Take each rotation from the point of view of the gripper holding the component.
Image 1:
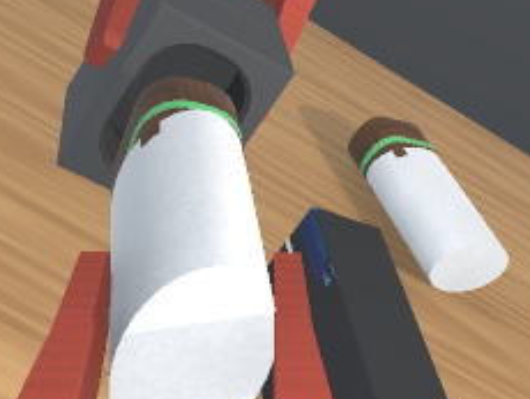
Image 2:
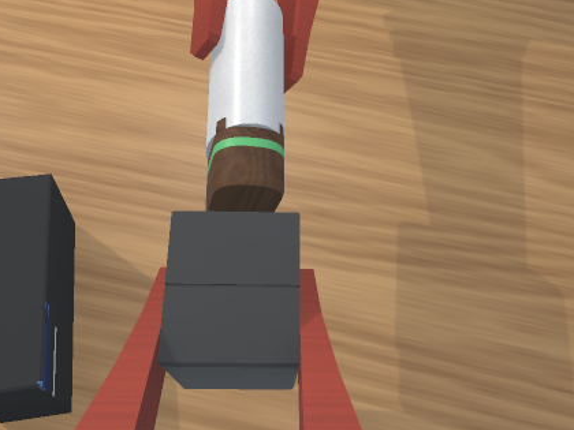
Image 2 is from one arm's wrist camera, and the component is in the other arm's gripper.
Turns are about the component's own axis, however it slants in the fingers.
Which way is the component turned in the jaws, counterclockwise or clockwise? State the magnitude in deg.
Clockwise, 20°
